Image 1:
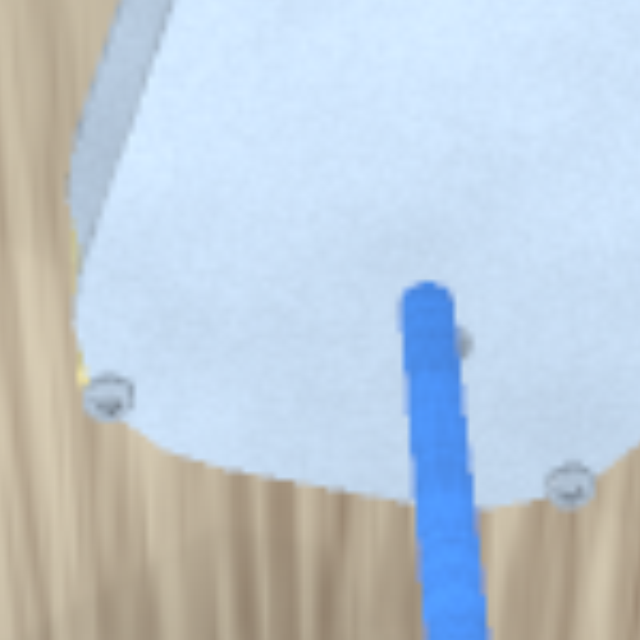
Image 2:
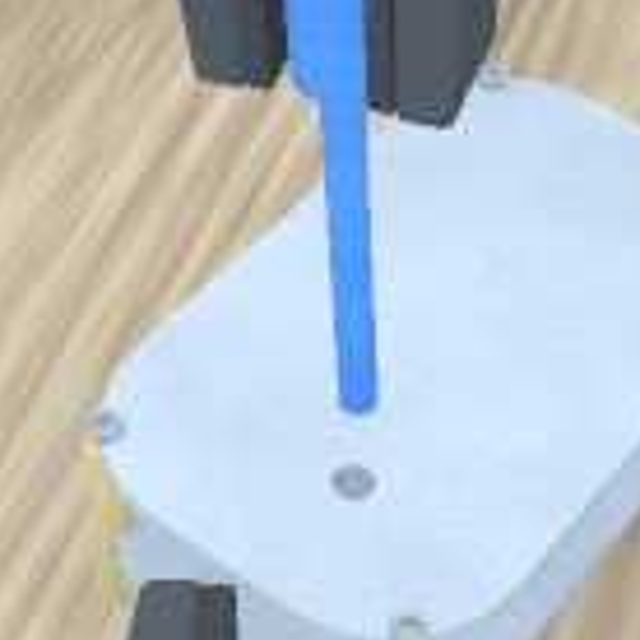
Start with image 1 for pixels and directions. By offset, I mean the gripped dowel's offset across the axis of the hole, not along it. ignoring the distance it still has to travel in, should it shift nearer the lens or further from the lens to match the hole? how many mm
further from the lens, 8.0 mm
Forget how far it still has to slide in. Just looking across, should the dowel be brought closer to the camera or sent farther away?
farther away
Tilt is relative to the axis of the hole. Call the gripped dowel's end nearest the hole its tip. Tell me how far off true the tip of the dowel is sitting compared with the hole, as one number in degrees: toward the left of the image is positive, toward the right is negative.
-5°
